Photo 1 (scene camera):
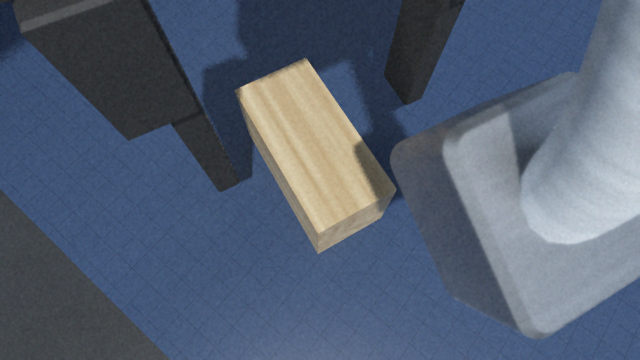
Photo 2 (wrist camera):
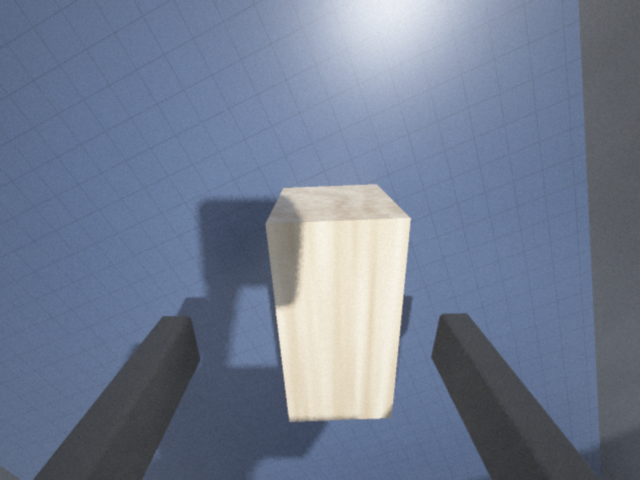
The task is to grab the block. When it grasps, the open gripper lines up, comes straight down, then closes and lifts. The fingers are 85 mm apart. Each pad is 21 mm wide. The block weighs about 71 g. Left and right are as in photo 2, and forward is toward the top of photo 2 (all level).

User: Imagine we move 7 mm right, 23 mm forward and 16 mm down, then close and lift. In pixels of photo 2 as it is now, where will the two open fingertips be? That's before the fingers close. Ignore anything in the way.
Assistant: (221, 258) and (444, 257)

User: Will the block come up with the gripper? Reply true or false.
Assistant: true

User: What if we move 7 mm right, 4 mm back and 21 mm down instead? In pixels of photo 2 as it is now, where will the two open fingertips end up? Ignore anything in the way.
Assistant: (233, 309) and (428, 307)
